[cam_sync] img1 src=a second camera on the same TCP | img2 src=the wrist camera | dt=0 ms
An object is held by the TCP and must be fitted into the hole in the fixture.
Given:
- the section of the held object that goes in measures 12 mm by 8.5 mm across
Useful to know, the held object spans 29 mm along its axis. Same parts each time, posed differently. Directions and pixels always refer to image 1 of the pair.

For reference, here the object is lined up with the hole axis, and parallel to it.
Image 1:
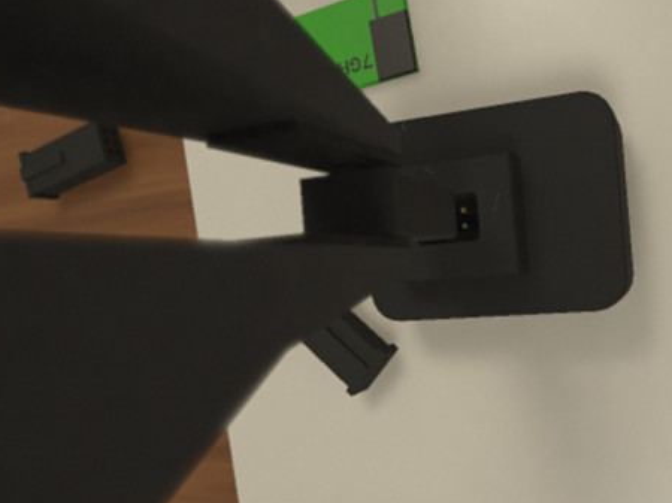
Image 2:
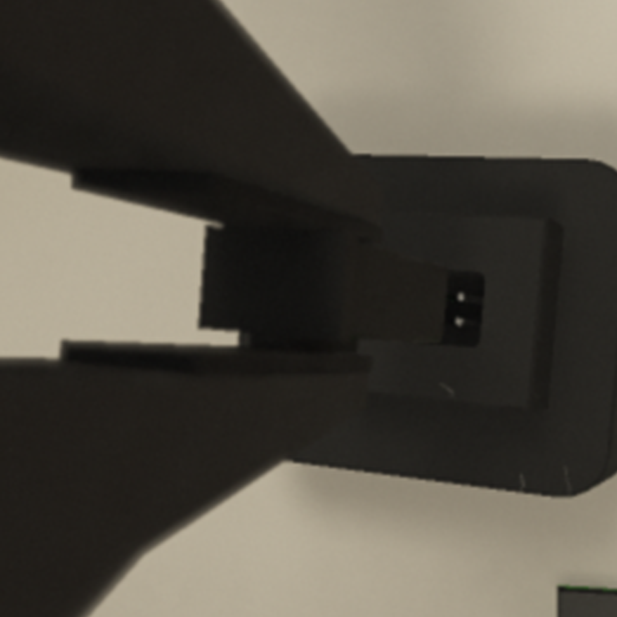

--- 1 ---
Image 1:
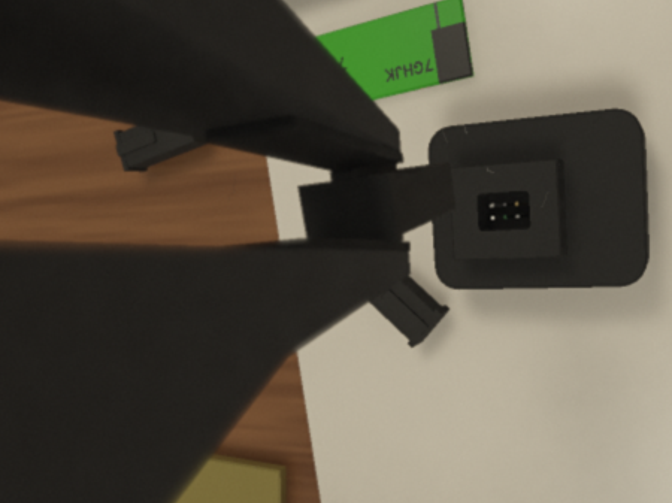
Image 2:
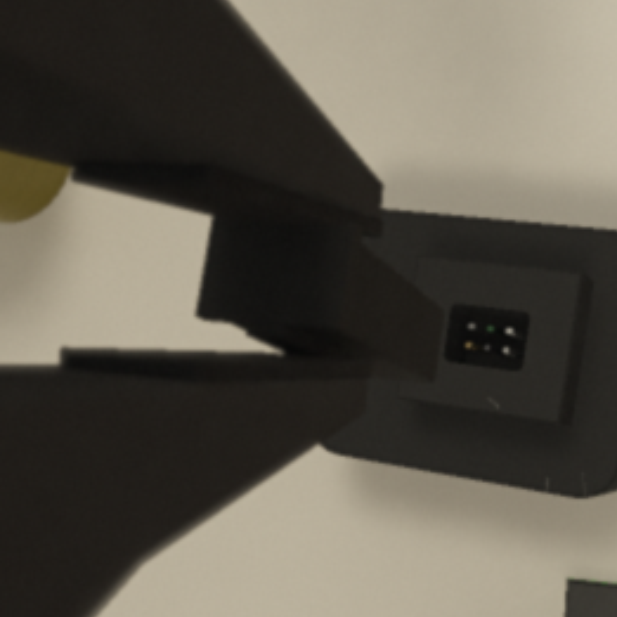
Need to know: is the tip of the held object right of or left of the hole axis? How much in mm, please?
3.3 mm left
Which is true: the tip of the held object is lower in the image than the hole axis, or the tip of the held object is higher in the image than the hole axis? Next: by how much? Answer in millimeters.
4.7 mm higher
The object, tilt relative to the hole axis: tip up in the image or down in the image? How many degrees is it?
6° up
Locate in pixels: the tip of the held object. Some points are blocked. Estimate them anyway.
(420, 190)
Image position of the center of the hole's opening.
(503, 211)
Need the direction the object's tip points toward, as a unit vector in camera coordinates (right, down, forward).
[0.34, -0.20, 0.92]

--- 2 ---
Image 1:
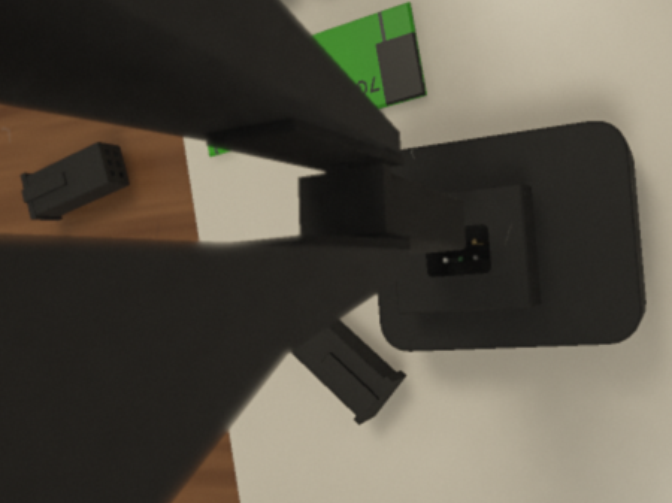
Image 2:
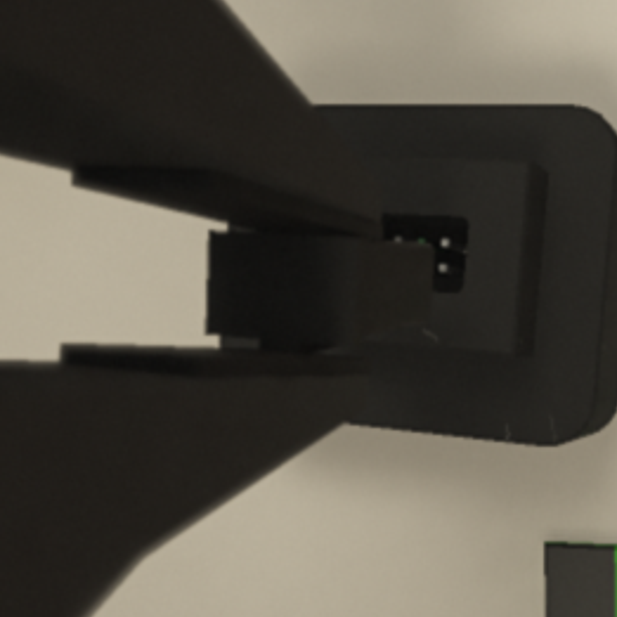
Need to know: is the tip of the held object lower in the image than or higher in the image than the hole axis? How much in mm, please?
4.0 mm higher
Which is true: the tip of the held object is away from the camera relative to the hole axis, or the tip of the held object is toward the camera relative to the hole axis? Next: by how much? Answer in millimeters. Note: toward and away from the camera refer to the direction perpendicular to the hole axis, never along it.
0.9 mm away
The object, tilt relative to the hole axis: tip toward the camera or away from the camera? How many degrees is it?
6° toward
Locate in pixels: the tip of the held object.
(432, 227)
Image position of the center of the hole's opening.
(457, 251)
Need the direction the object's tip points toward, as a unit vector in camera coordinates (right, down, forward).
[0.44, 0.06, 0.89]
